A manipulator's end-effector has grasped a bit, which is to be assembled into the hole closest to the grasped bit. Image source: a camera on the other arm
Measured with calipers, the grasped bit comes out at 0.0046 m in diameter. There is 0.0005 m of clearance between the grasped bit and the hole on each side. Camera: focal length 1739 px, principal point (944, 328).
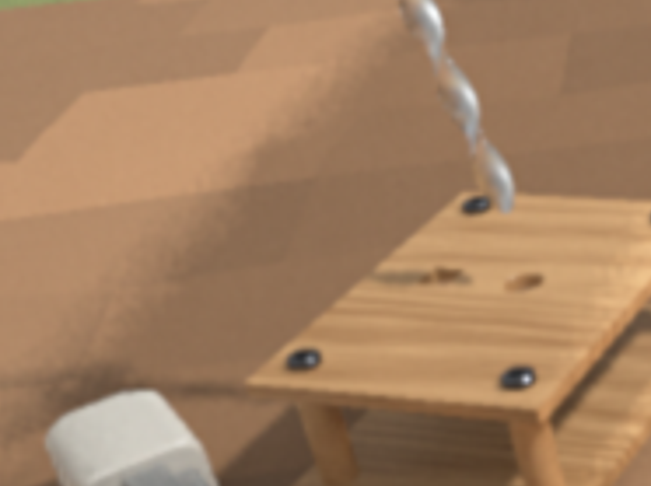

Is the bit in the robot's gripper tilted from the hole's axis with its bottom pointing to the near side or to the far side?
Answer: near side
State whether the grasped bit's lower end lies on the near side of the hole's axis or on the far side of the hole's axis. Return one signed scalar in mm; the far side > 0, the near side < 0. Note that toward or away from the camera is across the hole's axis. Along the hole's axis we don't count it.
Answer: 0.9
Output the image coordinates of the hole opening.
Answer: (523, 282)
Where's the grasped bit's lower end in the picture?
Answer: (506, 208)
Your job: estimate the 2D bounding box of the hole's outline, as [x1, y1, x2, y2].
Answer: [503, 272, 543, 292]
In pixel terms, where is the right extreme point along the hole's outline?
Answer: (543, 277)
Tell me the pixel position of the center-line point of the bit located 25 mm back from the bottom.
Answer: (430, 37)
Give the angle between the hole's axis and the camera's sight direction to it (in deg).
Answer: 64 deg
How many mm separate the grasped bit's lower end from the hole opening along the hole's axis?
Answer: 11.0 mm
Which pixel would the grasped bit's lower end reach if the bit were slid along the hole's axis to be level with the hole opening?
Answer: (523, 279)
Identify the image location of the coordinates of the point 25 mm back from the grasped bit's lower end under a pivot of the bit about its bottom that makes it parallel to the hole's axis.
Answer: (465, 35)
